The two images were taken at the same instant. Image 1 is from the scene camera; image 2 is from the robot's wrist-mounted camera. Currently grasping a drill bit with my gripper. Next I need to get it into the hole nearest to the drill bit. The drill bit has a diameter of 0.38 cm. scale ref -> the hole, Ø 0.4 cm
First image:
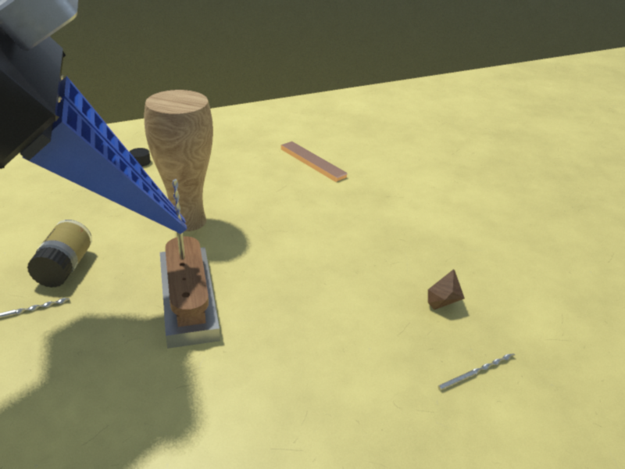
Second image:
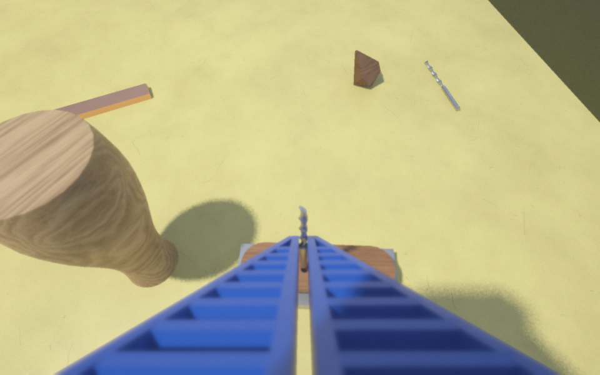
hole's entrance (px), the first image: [182, 264]
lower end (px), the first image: [182, 258]
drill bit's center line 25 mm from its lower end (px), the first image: [179, 229]
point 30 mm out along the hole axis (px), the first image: [178, 229]
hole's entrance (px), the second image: [304, 268]
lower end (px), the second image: [303, 265]
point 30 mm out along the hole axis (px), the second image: [304, 248]
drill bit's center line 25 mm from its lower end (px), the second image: [303, 248]
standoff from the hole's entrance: 4 mm
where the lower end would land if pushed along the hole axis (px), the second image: [303, 267]
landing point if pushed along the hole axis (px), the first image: [182, 263]
